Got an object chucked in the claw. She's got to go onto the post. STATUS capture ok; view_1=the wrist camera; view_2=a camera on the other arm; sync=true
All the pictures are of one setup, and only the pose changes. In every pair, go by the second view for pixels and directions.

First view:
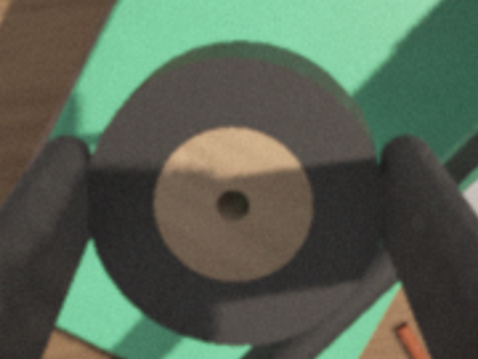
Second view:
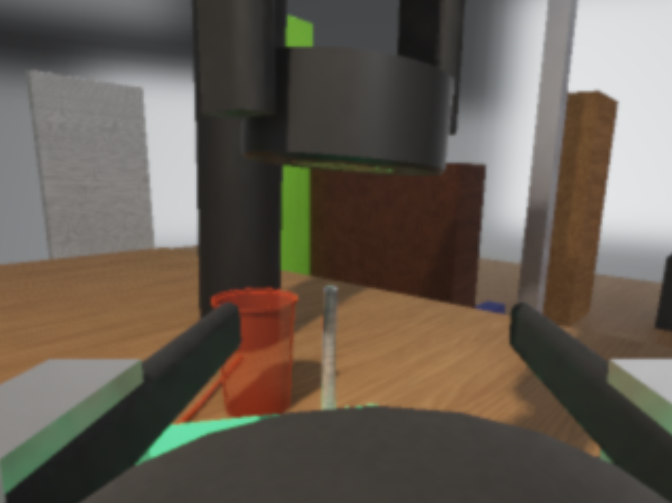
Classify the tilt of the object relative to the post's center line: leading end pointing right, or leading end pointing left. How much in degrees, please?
Left, 3°

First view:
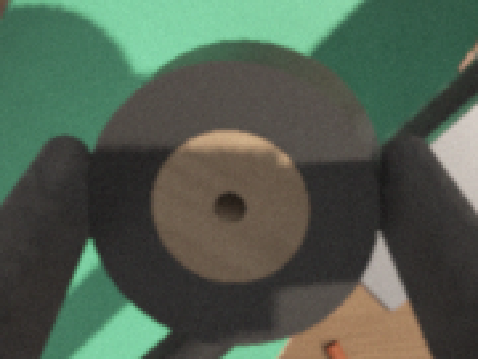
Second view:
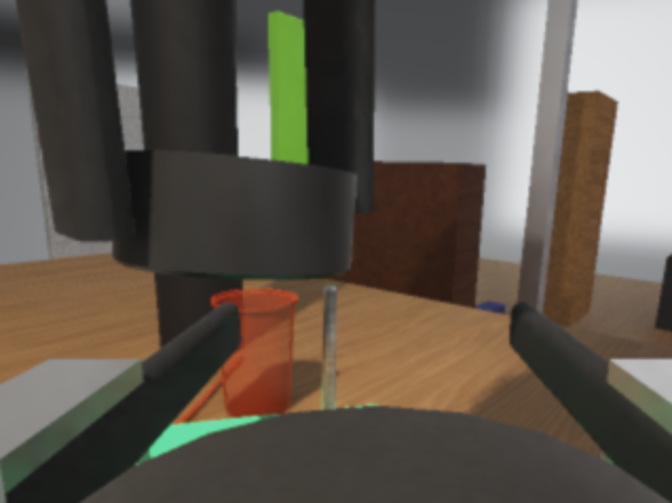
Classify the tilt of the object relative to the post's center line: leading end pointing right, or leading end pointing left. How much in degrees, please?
Left, 3°

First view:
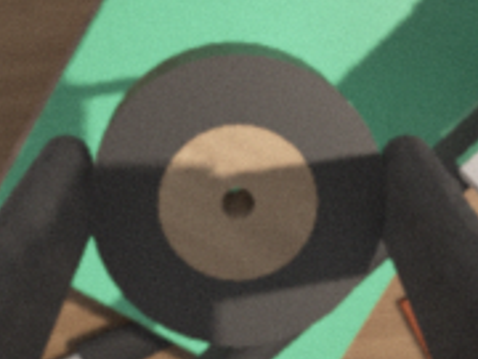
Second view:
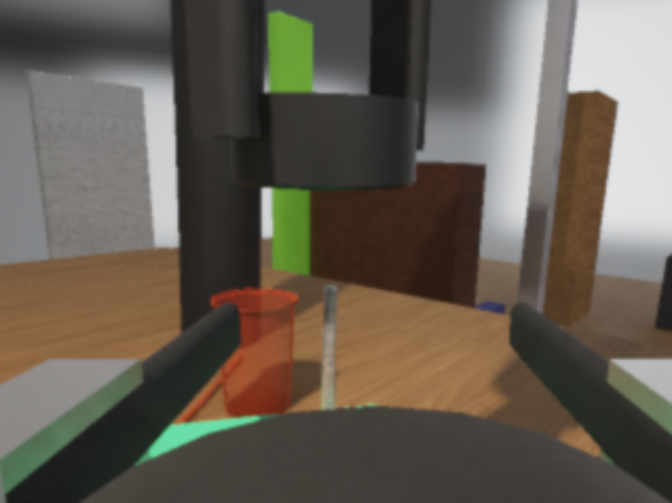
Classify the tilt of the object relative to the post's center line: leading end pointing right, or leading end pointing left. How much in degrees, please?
Right, 1°

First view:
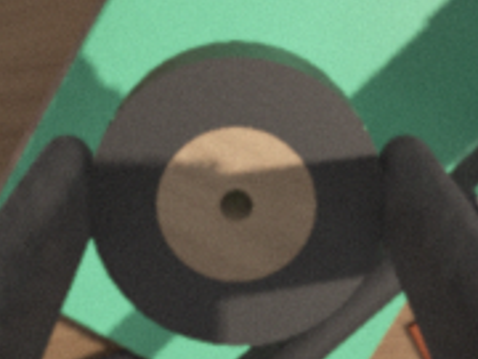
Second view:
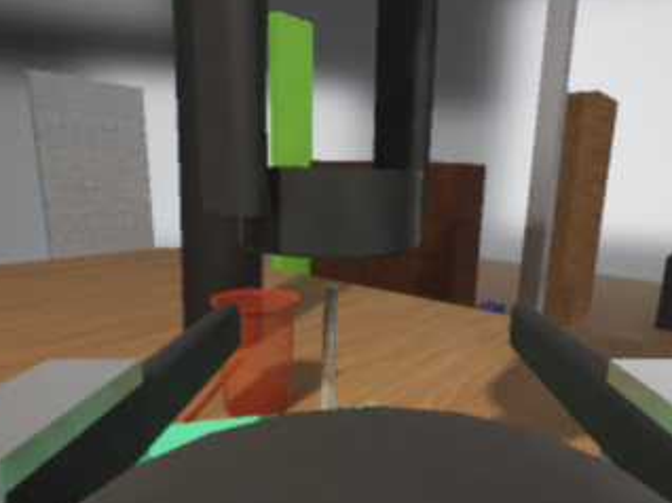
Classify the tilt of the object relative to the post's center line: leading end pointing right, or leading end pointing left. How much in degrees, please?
0°

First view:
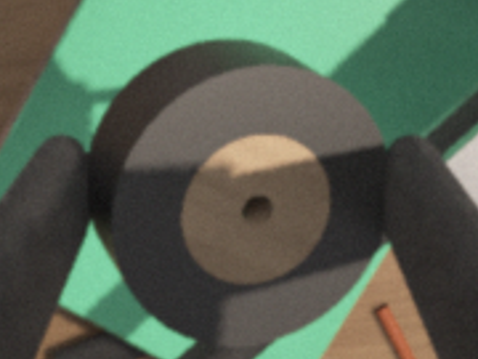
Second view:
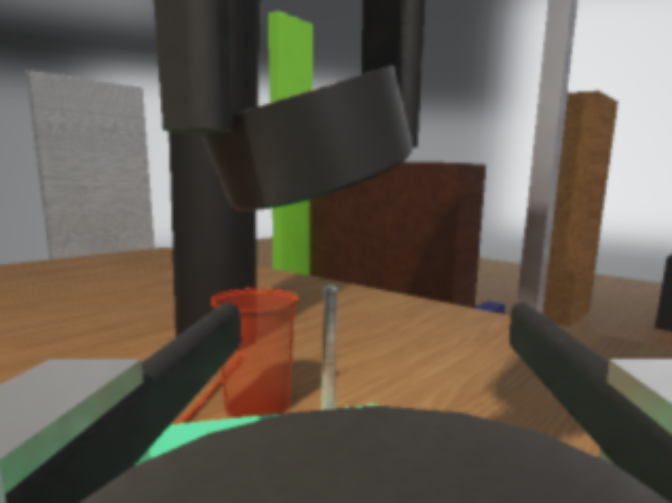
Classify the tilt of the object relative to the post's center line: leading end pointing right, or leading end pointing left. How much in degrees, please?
Right, 18°
